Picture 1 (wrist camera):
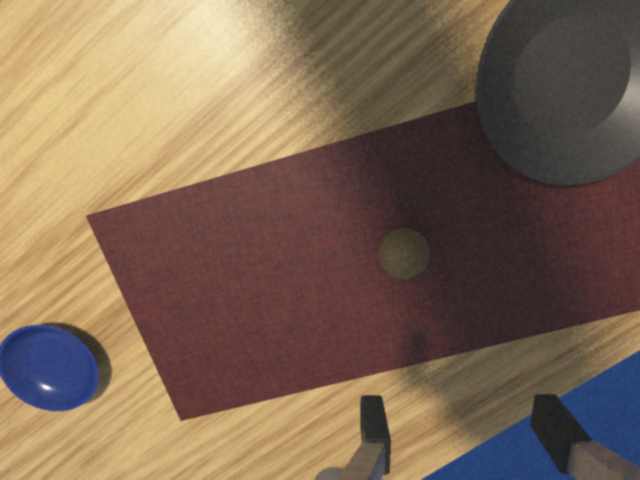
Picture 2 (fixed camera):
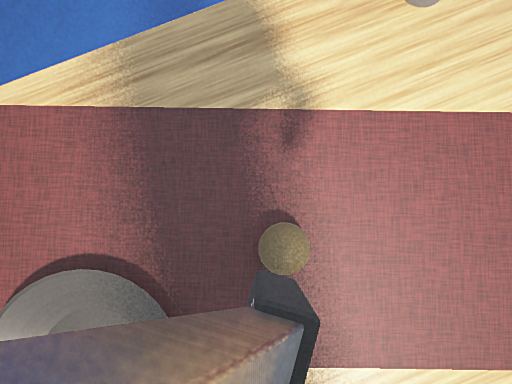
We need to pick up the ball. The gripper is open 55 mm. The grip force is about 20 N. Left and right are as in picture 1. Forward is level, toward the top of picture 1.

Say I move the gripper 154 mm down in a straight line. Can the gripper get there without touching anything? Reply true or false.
true
